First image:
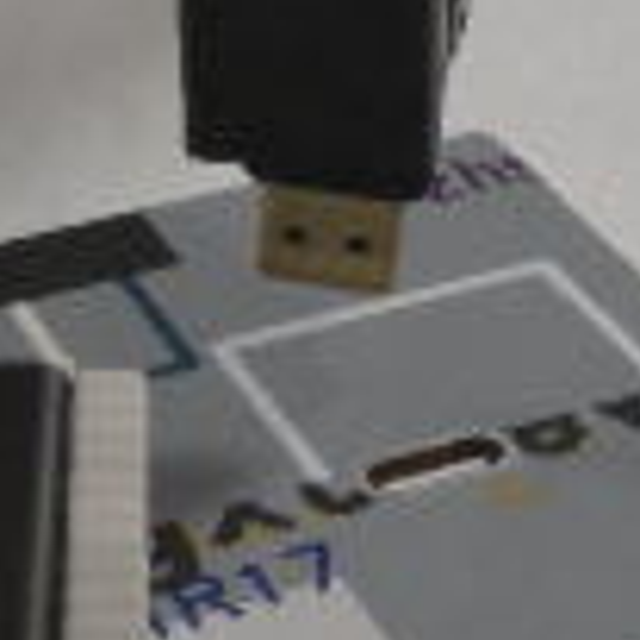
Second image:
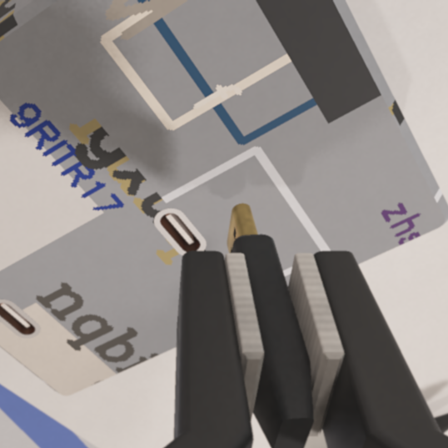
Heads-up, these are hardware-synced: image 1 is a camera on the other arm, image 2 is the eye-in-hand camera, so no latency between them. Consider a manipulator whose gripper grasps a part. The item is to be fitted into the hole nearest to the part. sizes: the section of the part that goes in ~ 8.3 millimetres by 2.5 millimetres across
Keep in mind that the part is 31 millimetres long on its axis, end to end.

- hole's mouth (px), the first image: (435, 463)
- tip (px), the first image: (324, 279)
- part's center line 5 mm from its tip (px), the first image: (332, 205)
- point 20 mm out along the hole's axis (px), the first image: (452, 163)
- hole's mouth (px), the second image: (180, 233)
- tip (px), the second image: (238, 225)
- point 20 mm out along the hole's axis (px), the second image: (193, 336)
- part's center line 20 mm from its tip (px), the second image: (269, 347)
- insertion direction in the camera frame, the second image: [-0.02, -0.66, 0.75]
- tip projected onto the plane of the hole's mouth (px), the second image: (230, 190)
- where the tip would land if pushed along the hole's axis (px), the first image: (321, 384)

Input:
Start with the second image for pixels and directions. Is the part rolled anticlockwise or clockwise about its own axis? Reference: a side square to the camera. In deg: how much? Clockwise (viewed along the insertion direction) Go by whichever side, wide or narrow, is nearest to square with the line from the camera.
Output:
17° clockwise

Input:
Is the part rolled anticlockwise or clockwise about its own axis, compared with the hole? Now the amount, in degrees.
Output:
35° clockwise

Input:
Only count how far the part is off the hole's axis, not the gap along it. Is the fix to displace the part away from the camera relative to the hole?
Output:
Yes

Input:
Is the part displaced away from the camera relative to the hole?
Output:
No

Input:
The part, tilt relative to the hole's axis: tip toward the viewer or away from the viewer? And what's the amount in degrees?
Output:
4° toward

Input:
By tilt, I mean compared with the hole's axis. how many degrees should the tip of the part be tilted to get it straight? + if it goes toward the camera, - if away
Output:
-4°

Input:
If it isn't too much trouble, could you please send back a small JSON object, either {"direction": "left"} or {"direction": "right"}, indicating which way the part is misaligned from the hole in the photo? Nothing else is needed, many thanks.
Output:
{"direction": "right"}

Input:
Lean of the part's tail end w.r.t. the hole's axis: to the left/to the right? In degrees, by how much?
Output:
2° right

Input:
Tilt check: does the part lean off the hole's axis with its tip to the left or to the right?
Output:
left

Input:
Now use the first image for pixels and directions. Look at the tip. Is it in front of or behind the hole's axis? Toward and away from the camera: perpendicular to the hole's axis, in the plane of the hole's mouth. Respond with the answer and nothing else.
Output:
behind

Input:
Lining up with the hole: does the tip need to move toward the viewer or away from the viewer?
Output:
toward
